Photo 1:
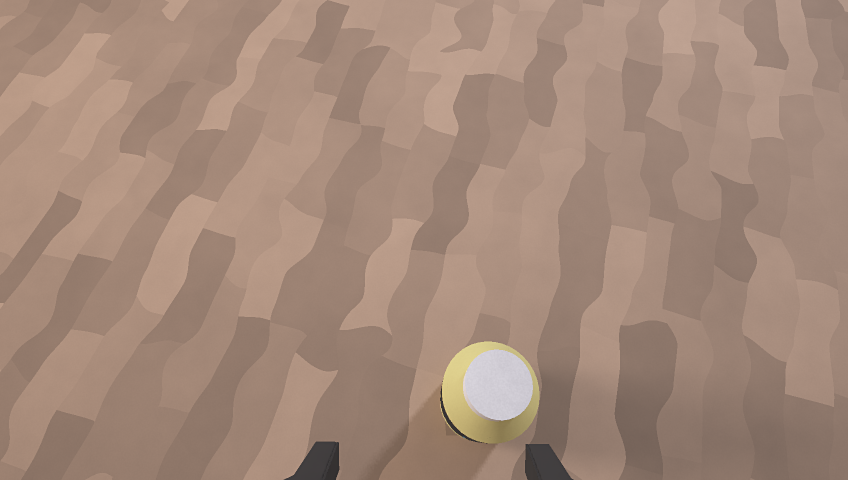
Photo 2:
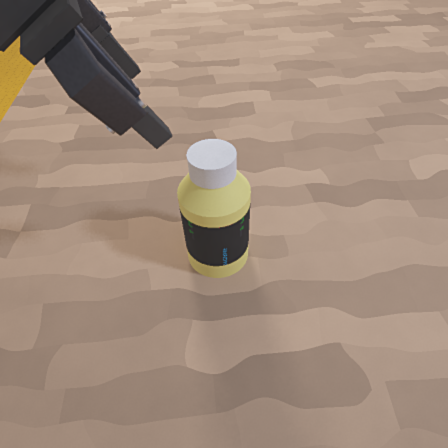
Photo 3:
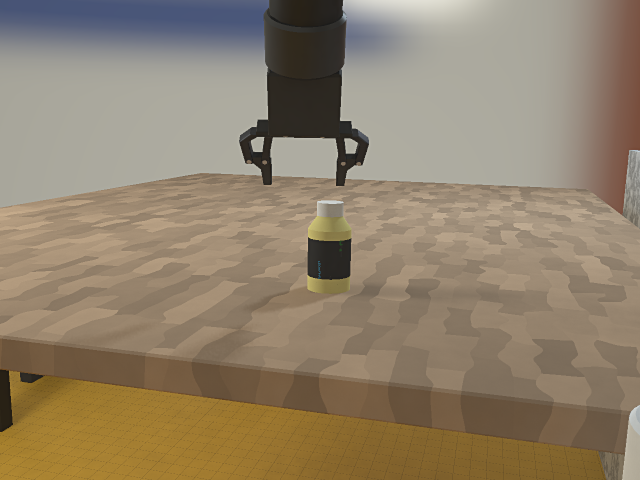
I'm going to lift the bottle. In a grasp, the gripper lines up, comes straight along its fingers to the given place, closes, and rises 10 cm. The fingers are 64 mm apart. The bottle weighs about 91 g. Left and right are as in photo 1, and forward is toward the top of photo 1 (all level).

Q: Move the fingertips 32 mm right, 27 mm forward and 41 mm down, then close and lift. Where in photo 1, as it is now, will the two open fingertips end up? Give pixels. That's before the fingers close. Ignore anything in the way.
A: (431, 385) and (573, 386)

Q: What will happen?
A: It's held firmly, and lifts cleanly.

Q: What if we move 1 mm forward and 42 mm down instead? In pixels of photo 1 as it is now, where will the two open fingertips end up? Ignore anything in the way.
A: (358, 449) and (507, 451)

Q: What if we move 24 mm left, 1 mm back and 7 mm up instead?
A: (263, 460) and (456, 462)
